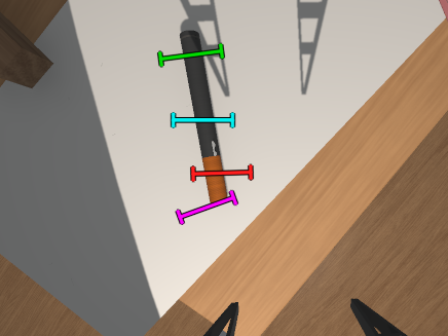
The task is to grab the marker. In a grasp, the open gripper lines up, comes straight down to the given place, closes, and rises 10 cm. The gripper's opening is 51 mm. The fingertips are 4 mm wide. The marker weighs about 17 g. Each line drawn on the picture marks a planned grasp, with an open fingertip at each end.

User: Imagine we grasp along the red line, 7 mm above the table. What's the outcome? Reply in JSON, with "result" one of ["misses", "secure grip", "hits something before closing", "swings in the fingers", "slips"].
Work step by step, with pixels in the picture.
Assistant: Open fingertips: (193, 173) and (250, 172)
Way in: clear.
The fingers overlap it by 9 mm from their tips.
Width at the pads: 17 mm
Once gripped, the pads press on it about 10° from head-on.
Weight: about 17 g
Center of mass: (205, 122), 44 mm horizontally from the middle of where it's gripped
The pads can hold that.
Answer: {"result": "secure grip"}
